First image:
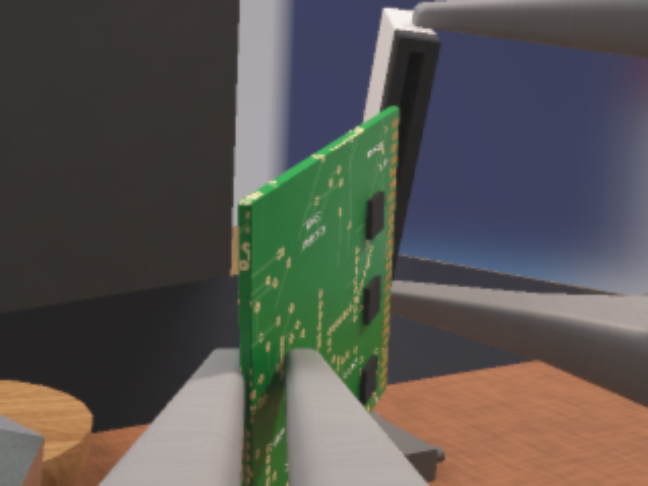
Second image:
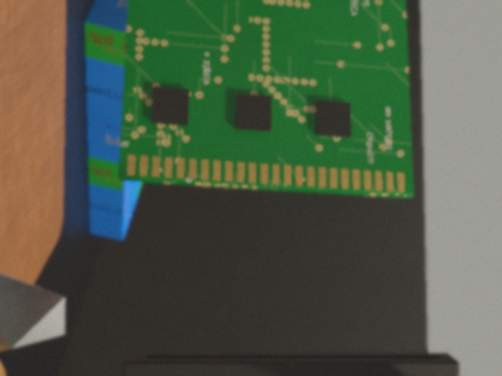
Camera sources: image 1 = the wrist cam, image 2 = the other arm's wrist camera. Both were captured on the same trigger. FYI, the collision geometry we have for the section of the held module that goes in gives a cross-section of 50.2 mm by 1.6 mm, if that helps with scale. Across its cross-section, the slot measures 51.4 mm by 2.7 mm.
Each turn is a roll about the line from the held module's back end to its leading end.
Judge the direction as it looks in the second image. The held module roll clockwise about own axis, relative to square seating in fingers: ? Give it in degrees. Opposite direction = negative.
0
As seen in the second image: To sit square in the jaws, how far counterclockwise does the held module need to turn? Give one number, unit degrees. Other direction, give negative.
0
